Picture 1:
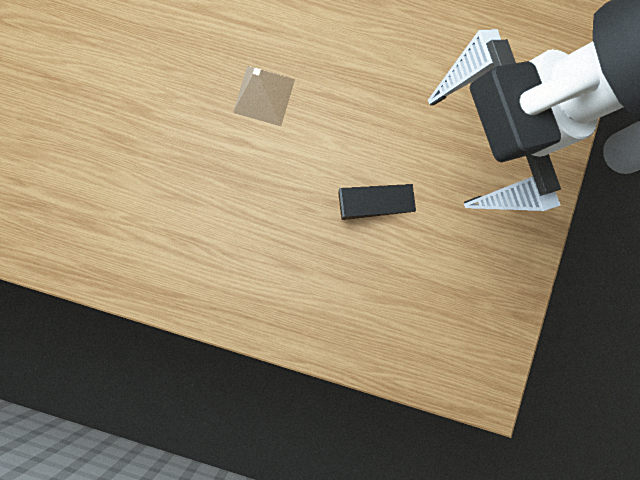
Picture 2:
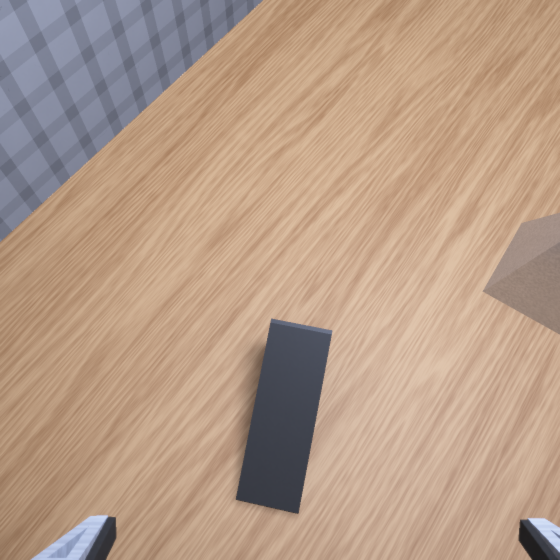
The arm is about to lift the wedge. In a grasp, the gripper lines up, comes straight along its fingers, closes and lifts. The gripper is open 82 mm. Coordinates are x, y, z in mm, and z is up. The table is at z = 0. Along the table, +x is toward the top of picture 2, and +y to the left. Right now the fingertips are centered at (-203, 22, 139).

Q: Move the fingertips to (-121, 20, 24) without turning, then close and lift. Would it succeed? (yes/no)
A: yes

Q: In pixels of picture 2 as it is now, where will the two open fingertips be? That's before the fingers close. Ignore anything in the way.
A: (211, 340) and (388, 341)

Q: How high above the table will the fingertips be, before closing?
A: 24 mm
